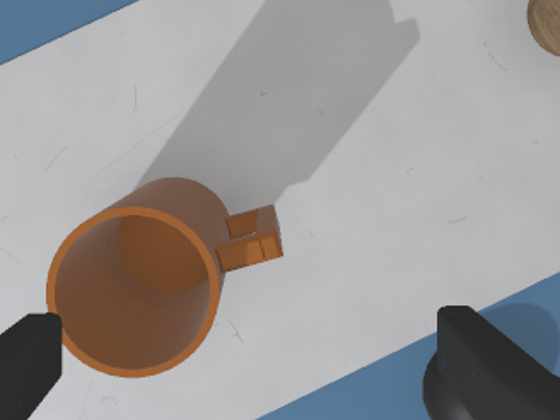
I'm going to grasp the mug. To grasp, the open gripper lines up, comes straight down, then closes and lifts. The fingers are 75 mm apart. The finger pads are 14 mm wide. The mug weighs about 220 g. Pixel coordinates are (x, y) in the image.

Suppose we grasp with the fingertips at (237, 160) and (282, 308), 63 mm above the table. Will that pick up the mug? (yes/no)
yes
